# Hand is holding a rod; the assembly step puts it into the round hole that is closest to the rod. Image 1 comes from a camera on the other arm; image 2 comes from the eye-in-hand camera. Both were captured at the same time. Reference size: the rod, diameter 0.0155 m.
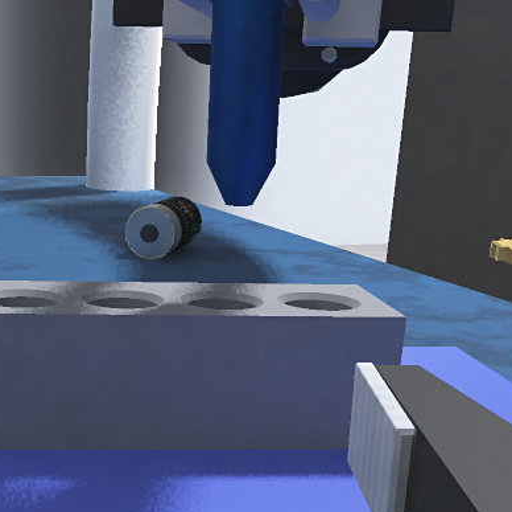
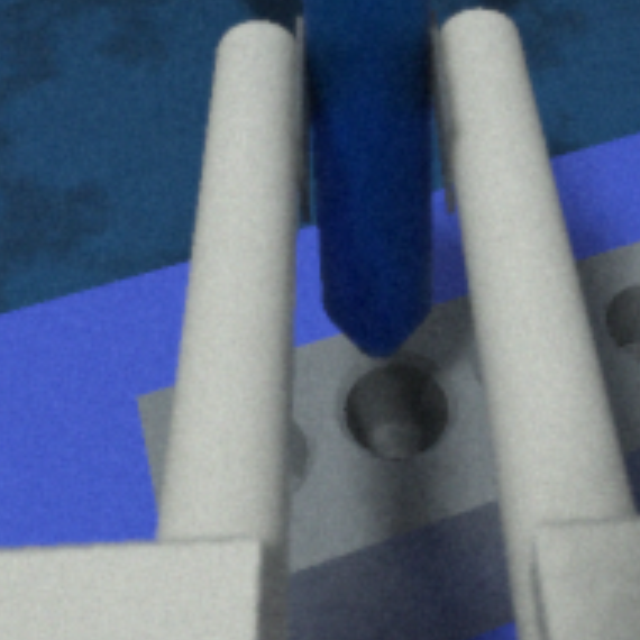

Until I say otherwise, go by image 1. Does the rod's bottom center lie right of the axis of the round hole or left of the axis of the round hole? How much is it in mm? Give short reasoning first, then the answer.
Bottom at (238, 204), round hole at (221, 300)
Gap along the axis ≈ 21.0 mm
Pushed straight in, it lands at (232, 295)
Its miss has a component of 10.7 px right
Scale that way ≈ 4.33 px/mm
Offset = 10.7 / 4.33 = 2.5 mm
=> right, 2.5 mm

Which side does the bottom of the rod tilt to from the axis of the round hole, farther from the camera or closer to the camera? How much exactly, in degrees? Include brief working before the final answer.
If it were straight, the rod would be seen about 83° from end-on
It's seen about 84° from end-on
Its back end leans 84 - 83 = 1° farther from the camera, so its bottom points closer to the camera
=> closer, 1°

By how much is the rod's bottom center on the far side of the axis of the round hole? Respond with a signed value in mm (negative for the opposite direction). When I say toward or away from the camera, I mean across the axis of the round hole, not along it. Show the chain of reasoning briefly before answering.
Image 1: bottom at (238, 204), round hole at (221, 300)
Image 2: bottom at (379, 340), round hole at (396, 402)
Let g be the gap along the axis, d the offset away from image 1's camera, and s the offset to the right in image 1
s ≈ 2.5 mm
In image 1 it looks 21.7 mm out along the axis: 0.98 g + 0.21 d = 21.7
In image 2 it looks 7.9 mm out along the axis: 0.6 g - 0.79 d - 0.08 s = 7.9
Solving: g = 20.9 mm, d = 5.6 mm
=> 5.6

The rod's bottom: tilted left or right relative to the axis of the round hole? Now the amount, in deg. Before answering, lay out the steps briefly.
Bottom at (238, 204)
30 mm back along its center line: (245, 64)
If it were straight, that would be at (248, 64)
The difference has a component of 2.5 px left
At about 4.62 px/mm, that's 2.5 / 4.62 = 0.5 mm
Its back end leans asin(0.5 / 30) = 1° that way, so its bottom points right
=> right, 1°

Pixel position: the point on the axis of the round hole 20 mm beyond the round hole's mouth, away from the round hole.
(227, 211)

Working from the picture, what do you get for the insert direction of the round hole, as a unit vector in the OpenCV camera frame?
[-0.03, 0.95, 0.32]

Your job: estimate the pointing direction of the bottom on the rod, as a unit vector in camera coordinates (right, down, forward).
[-0.01, 0.95, 0.31]

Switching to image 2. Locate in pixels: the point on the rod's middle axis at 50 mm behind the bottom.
(368, 59)

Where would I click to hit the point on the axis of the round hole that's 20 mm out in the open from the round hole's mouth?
(390, 310)

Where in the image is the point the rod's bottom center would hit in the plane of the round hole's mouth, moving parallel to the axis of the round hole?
(385, 438)
